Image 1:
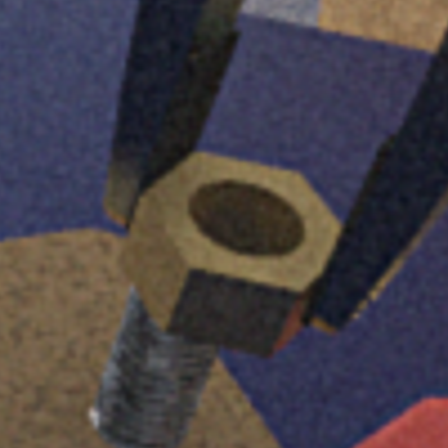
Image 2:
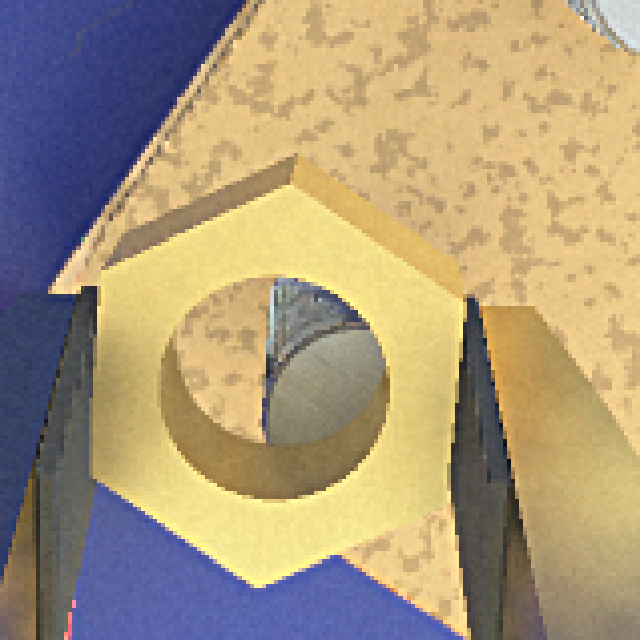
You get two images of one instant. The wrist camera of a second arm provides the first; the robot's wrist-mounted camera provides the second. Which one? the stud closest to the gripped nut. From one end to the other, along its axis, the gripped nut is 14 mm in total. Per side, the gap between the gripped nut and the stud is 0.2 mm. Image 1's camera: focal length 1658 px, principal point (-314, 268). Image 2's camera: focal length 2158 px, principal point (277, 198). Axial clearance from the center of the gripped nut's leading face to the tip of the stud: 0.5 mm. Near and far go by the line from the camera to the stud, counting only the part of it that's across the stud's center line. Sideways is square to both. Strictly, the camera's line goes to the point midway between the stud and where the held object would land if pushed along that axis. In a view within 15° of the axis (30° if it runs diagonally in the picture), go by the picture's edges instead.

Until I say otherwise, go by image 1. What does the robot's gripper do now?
Shift the gripped nut 4 mm to the left and 8 mm away from the viewer. Then push it straight on.
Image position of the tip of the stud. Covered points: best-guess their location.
(199, 249)
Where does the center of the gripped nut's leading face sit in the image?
(218, 287)
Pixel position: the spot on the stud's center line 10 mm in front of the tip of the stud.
(217, 198)
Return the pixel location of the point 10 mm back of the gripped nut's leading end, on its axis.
(239, 237)
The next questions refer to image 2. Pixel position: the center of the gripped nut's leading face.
(282, 342)
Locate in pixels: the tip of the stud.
(361, 420)
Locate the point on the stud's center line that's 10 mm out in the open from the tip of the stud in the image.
(363, 459)
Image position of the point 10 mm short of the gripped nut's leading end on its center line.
(276, 376)
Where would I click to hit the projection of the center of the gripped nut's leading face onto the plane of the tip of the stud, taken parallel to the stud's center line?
(282, 340)
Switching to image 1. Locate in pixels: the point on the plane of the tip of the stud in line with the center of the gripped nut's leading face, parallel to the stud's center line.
(217, 289)
